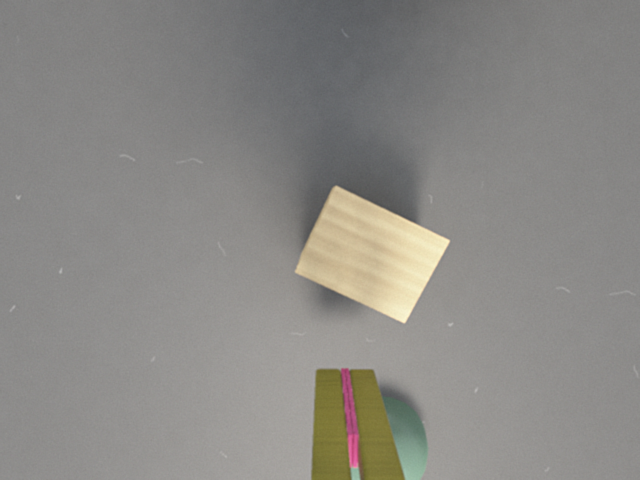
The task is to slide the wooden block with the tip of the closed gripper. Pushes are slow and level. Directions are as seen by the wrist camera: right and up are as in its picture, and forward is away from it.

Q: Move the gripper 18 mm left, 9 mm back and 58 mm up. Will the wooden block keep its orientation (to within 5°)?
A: No

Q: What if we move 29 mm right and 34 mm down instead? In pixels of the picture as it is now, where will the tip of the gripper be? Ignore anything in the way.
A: [408, 455]
